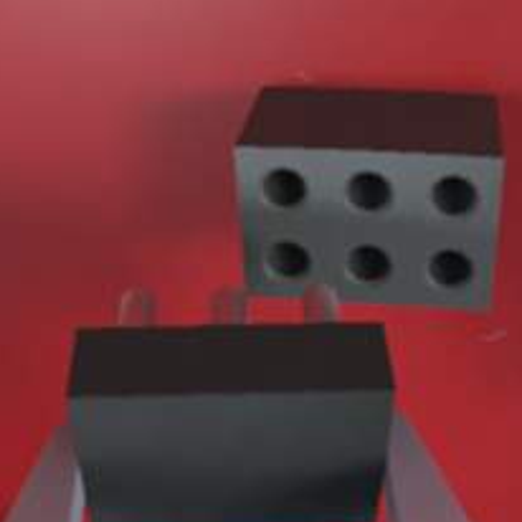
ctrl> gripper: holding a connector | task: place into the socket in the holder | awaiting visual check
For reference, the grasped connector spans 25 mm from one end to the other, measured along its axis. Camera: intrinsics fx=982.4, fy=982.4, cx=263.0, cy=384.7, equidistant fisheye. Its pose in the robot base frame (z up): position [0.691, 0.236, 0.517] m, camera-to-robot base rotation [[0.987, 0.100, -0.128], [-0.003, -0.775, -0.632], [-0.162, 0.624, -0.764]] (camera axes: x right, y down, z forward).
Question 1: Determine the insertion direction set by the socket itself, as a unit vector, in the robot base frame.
[0.00, 0.00, -1.00]
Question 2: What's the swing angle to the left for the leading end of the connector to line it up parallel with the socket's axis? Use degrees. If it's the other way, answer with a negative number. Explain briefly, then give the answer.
Leading end at [229, 333]
20 mm back along its center line: [232, 441]
If it were straight, that would be at [198, 429]
The difference has a component of 34.8 px to the right
At about 8.17 px/mm, that's 34.8 / 8.17 = 4.3 mm
Its tail end leans asin(4.3 / 20) = 12° that way, so its leading end points to the left
Answer: -12
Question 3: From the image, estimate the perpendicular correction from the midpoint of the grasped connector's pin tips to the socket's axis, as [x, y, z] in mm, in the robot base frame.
[17.2, 8.9, 0.0]
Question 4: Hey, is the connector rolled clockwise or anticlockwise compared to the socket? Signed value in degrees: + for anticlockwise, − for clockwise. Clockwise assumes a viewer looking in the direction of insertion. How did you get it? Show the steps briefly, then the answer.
Across its leading end, its midline runs from [130, 335] to [328, 331]
Matched to the socket, that would run from [131, 340] to [328, 326]
So it's rolled about 4° clockwise
Answer: -4
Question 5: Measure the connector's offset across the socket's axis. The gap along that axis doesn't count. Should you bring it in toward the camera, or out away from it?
In toward the camera
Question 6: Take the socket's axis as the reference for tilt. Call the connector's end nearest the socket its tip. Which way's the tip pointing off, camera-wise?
Toward the camera.
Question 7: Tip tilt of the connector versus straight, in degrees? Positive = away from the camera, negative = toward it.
-3°
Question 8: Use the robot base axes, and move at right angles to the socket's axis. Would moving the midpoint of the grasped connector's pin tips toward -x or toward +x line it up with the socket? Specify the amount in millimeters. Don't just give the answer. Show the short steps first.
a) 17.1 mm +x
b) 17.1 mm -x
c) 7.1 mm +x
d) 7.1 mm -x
Move to the right ≈ 15.3 mm, along [0.98, -0.18, 0.00]
Move further from the camera ≈ -11.8 mm, along [-0.18, -0.98, 0.00]
x: 15.3 × 0.98 + -11.8 × -0.18 = 17.1 mm
Answer: a
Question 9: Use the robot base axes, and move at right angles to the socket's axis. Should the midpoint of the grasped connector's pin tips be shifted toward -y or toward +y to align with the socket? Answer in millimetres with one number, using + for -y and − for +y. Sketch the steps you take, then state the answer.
Move to the right ≈ 15.3 mm, along [0.98, -0.18, 0.00]
Move further from the camera ≈ -11.8 mm, along [-0.18, -0.98, 0.00]
y: 15.3 × -0.18 + -11.8 × -0.98 = 8.8 mm
Answer: -8.8
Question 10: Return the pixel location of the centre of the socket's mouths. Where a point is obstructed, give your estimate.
[367, 230]
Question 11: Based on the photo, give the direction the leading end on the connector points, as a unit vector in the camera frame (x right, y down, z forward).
[-0.04, -0.70, 0.72]
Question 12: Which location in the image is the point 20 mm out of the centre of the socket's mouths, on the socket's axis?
[355, 309]
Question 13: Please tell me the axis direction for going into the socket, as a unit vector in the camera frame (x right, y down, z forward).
[0.16, -0.62, 0.76]
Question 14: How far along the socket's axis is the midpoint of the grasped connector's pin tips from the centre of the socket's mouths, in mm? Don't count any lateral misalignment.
15.9 mm
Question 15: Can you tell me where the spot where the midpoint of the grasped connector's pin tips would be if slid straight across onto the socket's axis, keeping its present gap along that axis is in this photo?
[358, 291]
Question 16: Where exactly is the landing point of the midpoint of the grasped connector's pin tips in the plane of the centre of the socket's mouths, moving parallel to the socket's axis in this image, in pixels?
[249, 271]
